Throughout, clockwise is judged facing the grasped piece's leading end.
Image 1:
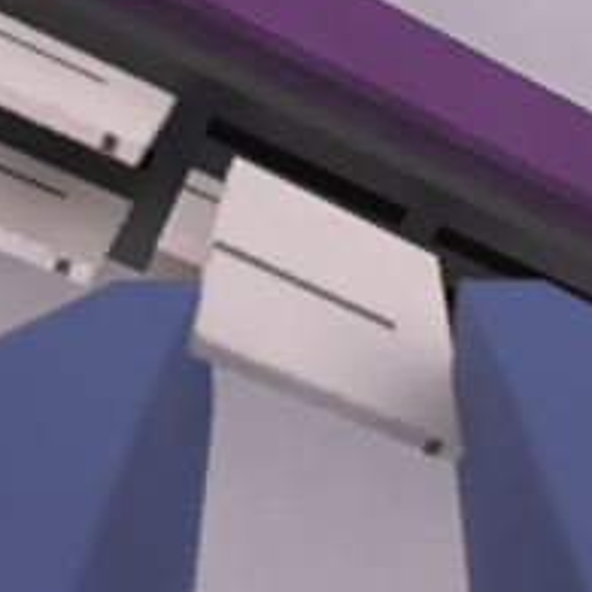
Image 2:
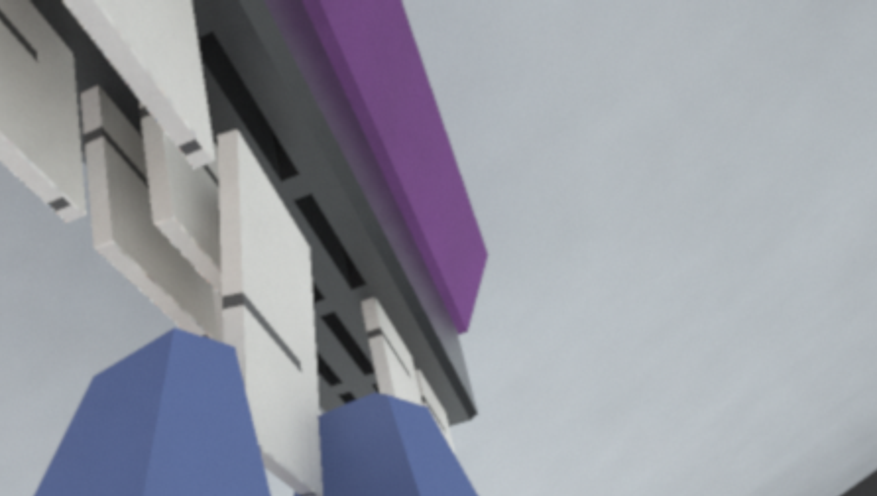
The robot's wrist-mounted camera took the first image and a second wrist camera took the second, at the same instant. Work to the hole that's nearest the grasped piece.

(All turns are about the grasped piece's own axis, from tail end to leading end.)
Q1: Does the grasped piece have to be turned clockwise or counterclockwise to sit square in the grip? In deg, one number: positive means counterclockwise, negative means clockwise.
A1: -28
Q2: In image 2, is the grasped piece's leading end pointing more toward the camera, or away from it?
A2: away
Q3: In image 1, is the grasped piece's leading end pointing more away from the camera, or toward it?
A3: away
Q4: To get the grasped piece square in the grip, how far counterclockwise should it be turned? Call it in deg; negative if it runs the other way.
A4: -28
